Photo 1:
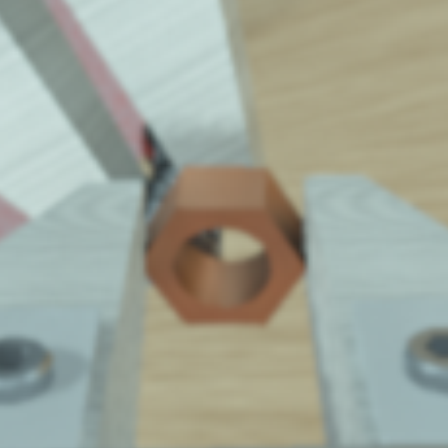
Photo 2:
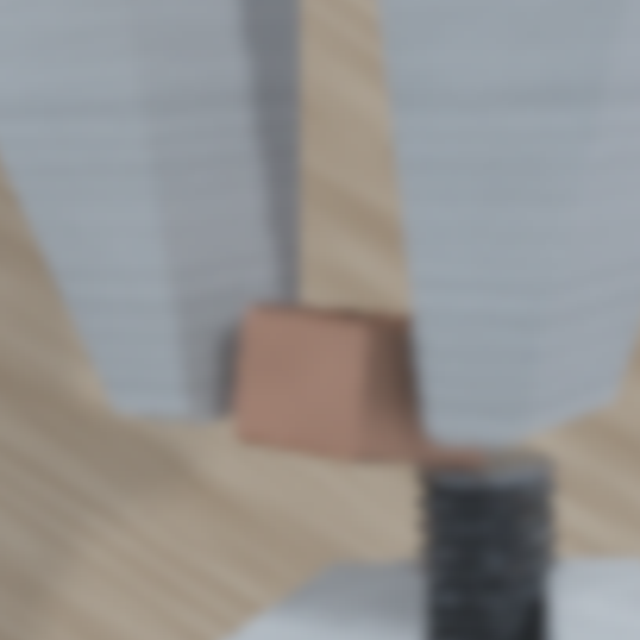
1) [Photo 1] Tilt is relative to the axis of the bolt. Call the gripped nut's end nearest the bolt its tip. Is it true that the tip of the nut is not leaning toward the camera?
No

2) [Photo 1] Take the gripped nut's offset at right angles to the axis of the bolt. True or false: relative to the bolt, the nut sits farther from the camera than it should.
False

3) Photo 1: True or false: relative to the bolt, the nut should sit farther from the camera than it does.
True

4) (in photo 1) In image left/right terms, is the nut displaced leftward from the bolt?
No

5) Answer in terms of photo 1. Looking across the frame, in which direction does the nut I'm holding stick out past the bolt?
To the right.

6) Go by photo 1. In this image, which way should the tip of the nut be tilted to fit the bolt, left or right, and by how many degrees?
Left, 3 degrees

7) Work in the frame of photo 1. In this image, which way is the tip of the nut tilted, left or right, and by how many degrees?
Right, 3 degrees
